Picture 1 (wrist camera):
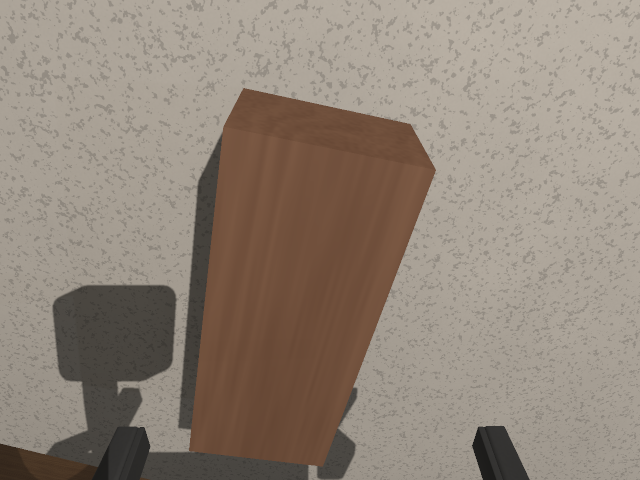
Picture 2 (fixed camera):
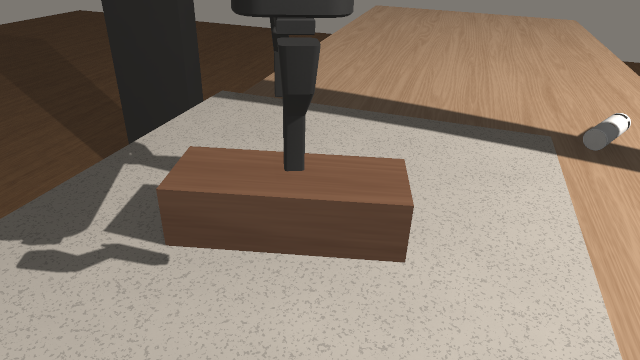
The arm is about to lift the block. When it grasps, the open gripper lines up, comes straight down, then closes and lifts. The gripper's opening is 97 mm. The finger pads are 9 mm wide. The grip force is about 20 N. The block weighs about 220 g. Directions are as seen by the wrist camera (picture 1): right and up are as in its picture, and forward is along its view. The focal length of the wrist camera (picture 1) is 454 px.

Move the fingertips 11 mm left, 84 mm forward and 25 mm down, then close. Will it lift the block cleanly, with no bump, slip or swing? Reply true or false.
true

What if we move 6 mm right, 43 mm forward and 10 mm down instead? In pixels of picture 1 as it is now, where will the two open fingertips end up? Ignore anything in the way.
[204, 414] and [452, 414]

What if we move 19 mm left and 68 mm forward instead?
[164, 370] and [381, 370]

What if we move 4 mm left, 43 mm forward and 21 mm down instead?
[181, 442] and [428, 441]

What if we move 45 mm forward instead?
[191, 386] and [435, 386]

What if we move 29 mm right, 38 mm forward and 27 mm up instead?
[261, 322] and [515, 323]
